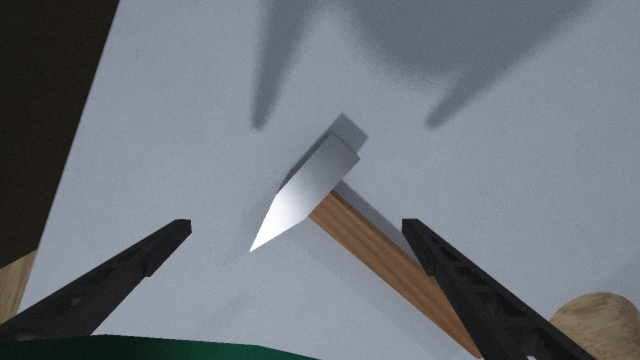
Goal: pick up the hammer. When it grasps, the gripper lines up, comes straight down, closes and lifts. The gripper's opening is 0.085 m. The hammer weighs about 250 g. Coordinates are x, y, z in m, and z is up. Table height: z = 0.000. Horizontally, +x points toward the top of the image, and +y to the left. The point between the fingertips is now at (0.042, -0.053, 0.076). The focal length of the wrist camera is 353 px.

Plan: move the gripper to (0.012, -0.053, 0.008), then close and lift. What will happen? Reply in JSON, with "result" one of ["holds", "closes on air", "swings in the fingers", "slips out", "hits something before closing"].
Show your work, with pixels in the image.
Open fingertips: (235, 232) and (374, 232)
Their height above the table: 0.008 m
Way in: a finger hits the hammer at (377, 241).
Answer: {"result": "hits something before closing"}

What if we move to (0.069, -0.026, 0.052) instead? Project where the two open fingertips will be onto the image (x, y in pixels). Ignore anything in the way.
(146, 149) and (333, 149)

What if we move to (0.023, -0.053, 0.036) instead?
(221, 232) and (382, 231)

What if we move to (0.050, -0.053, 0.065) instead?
(198, 198) and (397, 198)

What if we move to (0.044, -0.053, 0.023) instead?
(225, 187) and (380, 187)
